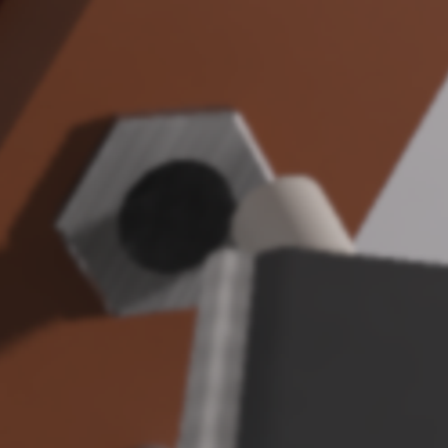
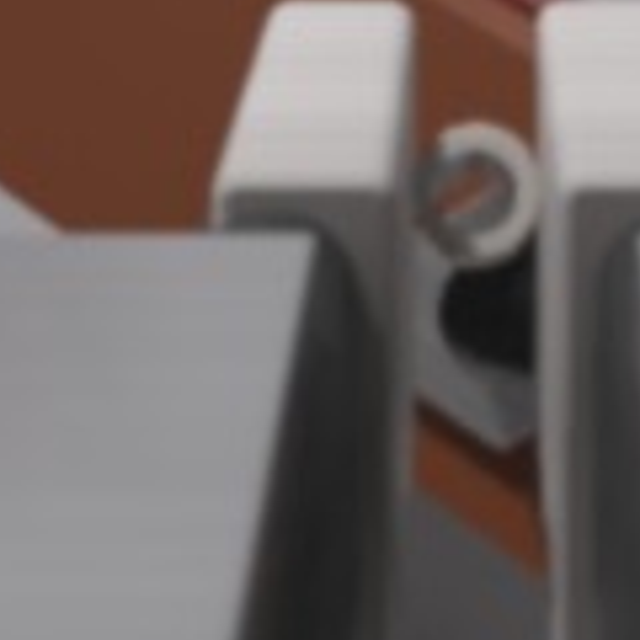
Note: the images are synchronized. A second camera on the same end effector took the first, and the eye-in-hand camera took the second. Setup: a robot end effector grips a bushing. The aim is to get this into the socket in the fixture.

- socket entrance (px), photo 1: [177, 216]
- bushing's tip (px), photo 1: [277, 214]
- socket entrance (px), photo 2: [499, 315]
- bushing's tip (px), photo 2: [476, 212]
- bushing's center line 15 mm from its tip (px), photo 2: [476, 202]
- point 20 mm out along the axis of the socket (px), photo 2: [383, 336]
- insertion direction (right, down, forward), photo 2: [0.34, 0.17, 0.93]
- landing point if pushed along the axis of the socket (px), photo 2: [492, 212]
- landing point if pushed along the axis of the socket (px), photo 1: [264, 199]
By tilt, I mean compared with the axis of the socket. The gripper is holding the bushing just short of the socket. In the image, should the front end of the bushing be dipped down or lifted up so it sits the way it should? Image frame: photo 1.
down
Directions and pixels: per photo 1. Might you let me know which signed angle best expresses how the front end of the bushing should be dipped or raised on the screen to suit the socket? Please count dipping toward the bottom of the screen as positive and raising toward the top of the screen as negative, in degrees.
+20°
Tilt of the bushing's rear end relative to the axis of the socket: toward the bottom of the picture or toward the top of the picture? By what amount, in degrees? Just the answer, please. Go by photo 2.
1° up
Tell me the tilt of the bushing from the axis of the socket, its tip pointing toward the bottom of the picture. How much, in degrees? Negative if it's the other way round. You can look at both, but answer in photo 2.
1
